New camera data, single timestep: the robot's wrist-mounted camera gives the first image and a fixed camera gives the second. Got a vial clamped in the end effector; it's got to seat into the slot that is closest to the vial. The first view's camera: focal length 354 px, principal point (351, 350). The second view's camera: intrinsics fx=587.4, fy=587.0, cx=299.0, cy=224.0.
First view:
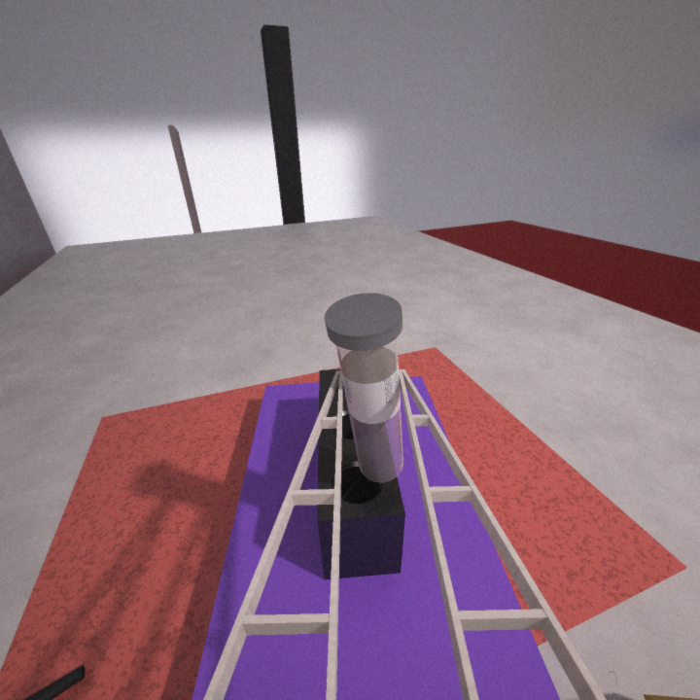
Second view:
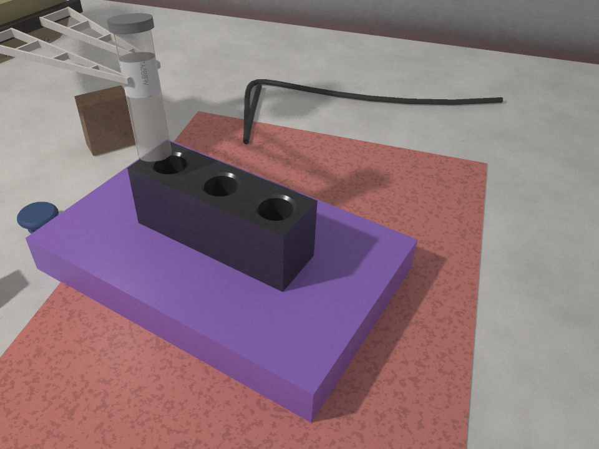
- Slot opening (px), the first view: (357, 481)
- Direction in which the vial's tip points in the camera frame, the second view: [0.04, 0.85, 0.53]
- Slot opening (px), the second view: (170, 162)
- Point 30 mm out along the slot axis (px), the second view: (165, 128)
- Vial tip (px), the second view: (155, 155)
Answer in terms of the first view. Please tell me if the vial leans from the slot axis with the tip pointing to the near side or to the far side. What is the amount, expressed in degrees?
Far side, 9°
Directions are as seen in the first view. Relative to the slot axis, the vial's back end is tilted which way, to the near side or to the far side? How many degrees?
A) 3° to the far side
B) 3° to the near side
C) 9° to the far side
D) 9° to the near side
D
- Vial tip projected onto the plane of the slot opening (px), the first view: (380, 481)
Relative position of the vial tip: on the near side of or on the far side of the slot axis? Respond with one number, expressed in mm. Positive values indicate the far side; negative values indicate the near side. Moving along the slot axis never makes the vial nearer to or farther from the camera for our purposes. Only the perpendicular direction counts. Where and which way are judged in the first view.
0.6
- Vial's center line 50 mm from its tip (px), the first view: (373, 398)
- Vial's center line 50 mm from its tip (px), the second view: (142, 87)
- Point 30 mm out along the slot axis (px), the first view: (356, 441)
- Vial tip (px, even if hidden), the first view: (381, 463)
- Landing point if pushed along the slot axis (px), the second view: (157, 170)
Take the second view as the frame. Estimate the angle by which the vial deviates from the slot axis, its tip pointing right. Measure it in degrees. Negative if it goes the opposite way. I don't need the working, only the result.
1
